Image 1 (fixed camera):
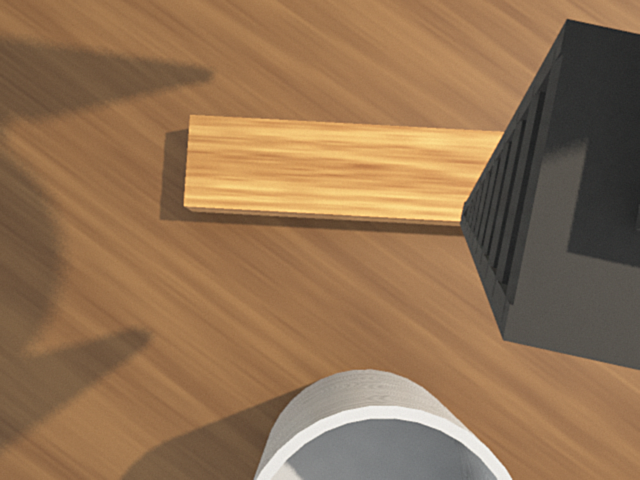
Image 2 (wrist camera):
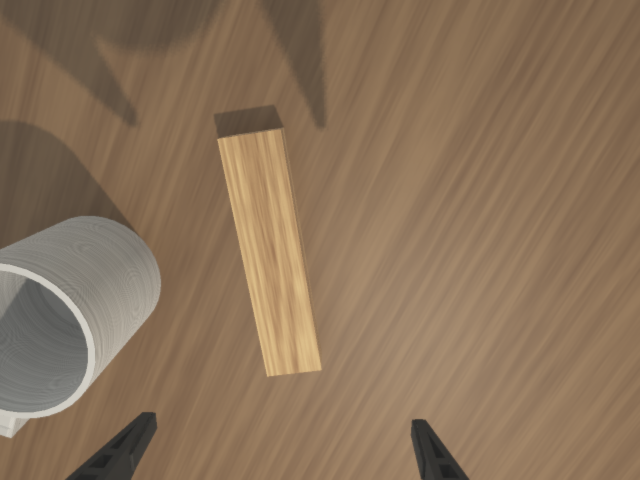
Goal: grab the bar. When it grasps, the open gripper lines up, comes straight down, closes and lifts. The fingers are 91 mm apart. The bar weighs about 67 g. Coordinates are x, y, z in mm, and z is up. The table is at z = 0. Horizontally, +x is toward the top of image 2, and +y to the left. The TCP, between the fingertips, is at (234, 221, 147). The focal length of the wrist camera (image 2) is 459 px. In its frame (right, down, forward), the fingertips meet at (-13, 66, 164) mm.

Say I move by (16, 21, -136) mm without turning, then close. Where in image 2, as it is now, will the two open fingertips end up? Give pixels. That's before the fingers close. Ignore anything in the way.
(200, 255) and (344, 258)

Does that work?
Yes
